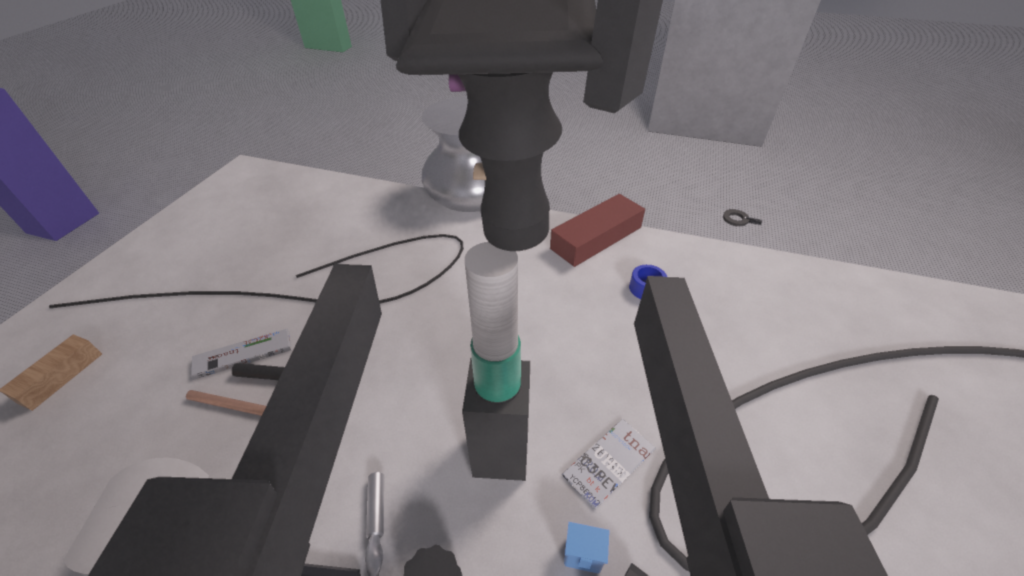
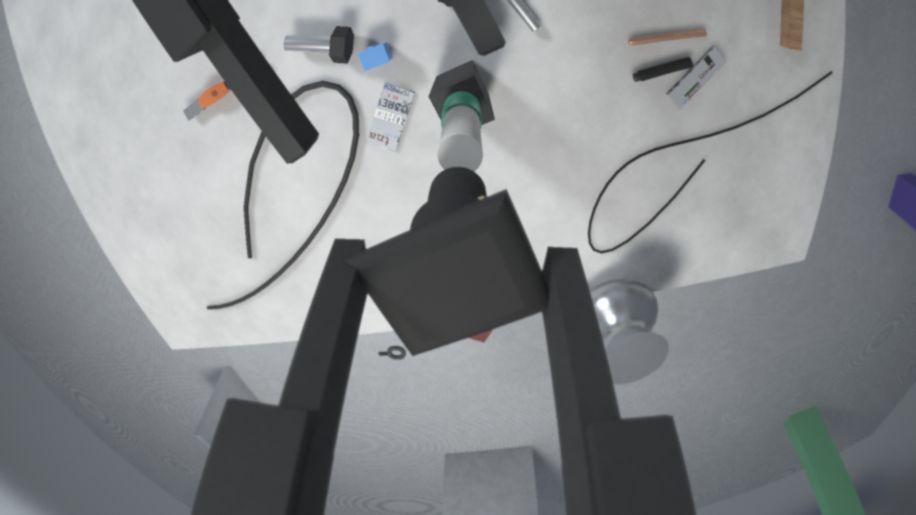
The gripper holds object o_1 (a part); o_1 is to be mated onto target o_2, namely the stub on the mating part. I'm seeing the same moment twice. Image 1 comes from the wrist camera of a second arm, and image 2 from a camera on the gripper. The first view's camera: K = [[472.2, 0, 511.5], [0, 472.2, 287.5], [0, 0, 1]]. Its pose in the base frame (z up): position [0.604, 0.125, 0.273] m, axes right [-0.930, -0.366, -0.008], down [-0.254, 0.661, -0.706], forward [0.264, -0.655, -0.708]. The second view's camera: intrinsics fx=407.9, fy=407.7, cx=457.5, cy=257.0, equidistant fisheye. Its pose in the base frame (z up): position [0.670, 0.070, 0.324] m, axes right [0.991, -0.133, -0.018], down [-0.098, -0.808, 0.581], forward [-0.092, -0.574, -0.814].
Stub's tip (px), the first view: x=491, y=258
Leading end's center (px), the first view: x=516, y=228
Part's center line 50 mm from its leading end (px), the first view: x=508, y=107
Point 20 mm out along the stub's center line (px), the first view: x=488, y=214
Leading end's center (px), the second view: x=457, y=193
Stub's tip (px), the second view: x=460, y=155
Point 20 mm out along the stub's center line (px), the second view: x=459, y=173
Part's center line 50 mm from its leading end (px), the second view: x=455, y=246
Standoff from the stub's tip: 2 mm
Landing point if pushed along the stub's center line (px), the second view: x=458, y=191
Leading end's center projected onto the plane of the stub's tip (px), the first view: x=516, y=233
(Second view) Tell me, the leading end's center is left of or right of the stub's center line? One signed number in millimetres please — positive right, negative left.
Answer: 0
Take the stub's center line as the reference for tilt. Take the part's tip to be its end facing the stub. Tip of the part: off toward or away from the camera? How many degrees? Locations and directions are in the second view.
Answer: Away, 5°
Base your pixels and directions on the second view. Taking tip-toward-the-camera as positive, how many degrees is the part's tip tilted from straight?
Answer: -5 degrees
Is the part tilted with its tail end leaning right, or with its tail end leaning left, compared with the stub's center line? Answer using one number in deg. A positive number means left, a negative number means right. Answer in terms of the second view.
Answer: 0
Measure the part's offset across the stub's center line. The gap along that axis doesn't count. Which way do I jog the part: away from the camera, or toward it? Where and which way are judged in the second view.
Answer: toward
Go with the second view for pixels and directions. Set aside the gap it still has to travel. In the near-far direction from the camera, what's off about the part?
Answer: It's too far from the camera.
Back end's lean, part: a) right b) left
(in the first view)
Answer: b
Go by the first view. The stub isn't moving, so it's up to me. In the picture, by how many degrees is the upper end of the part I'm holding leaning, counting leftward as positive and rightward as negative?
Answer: 3°
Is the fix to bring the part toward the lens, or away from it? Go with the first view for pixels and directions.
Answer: Toward the lens, 14 mm.
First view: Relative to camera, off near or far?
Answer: Far
